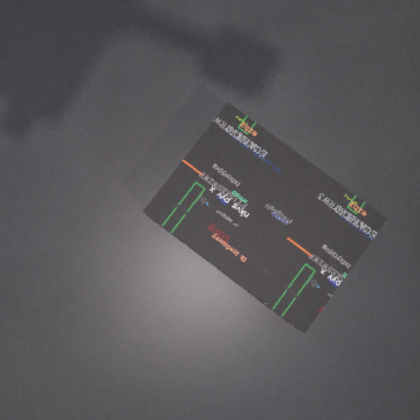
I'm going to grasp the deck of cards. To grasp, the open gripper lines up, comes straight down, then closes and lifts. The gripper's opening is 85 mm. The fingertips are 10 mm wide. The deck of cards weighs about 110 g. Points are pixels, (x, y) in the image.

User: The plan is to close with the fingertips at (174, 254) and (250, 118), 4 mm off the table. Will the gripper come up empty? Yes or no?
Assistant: No
